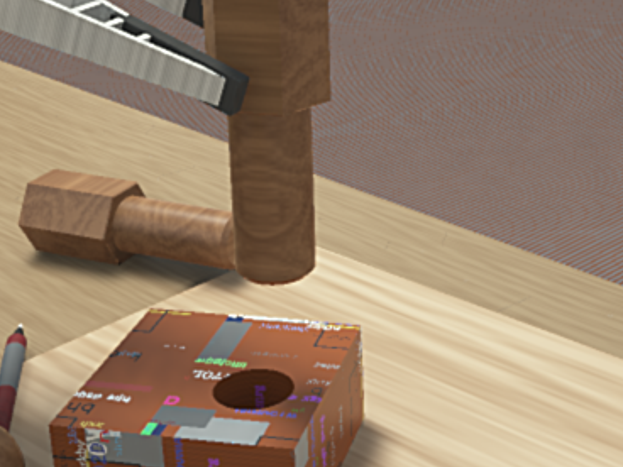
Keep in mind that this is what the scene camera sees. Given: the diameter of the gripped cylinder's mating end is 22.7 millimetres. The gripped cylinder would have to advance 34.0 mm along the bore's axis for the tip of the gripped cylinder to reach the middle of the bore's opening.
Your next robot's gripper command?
Move the gripped cylinder 8.4 mm left and 5.4 mm closer to the camera. Then slide it straight in.
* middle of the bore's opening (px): [253, 388]
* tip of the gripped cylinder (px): [276, 271]
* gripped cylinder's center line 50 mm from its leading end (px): [269, 102]
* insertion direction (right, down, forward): [0.01, 0.94, 0.35]
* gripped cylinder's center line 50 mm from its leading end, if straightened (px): [266, 103]
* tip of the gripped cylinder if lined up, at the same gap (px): [246, 281]
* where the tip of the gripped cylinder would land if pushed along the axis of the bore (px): [282, 377]
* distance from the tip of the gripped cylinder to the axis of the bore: 10.0 mm
